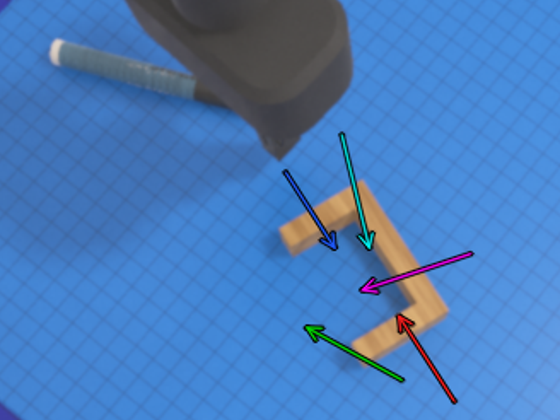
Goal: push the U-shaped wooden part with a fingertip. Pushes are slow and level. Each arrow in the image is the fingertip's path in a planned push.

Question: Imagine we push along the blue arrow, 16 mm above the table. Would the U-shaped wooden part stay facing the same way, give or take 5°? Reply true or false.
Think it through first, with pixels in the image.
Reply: The push goes from [285, 172] to [334, 247].
In the image, it goes mostly down.
The center of mass is at [374, 266].
The push's line passes left of the center of mass.
Pushing down, left of the center of mass, turns it counterclockwise.
Answer: false
